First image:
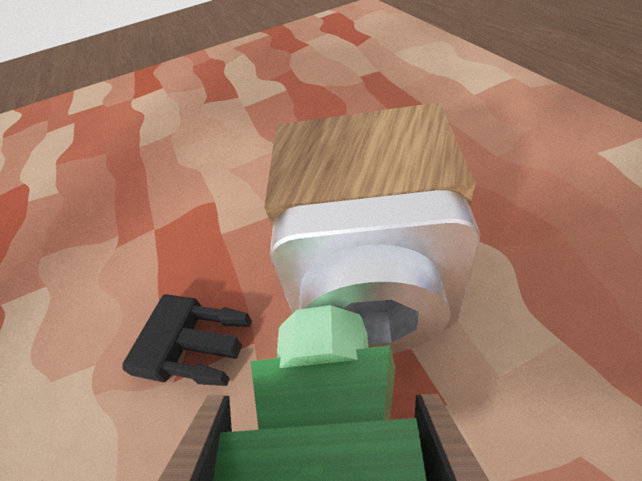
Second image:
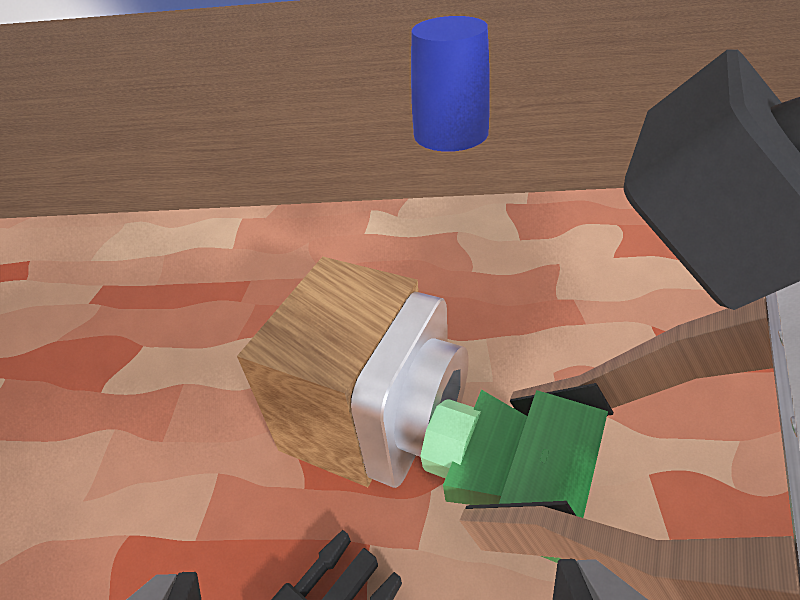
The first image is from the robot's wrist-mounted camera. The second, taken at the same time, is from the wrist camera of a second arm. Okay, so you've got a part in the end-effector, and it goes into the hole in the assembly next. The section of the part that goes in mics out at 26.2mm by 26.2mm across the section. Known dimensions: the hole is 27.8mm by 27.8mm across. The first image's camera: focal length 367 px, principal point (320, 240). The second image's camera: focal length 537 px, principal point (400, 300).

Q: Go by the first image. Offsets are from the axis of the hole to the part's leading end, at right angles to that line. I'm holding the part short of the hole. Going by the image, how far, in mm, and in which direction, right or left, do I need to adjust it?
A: 15.8 mm, right
